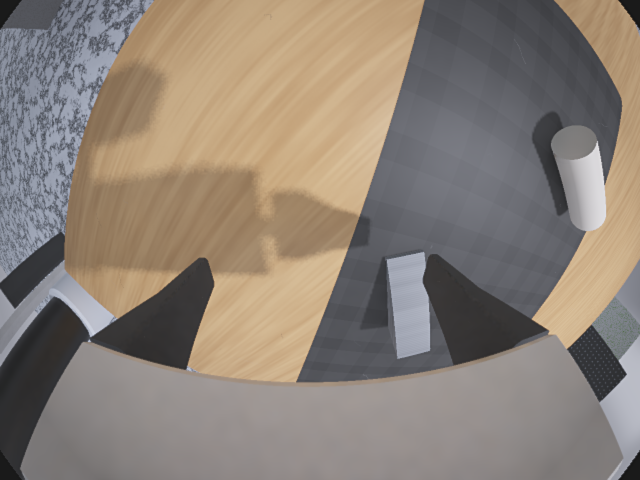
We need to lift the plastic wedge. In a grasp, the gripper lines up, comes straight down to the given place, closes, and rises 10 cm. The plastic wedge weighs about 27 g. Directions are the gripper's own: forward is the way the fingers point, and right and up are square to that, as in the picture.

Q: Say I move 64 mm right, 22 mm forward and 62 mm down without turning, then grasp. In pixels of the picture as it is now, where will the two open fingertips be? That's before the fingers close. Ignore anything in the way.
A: (337, 324) and (466, 311)

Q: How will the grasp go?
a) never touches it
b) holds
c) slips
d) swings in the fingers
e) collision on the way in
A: b

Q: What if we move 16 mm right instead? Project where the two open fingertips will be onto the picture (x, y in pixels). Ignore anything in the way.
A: (241, 272) and (451, 266)

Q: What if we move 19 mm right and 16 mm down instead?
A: (254, 298) and (448, 290)
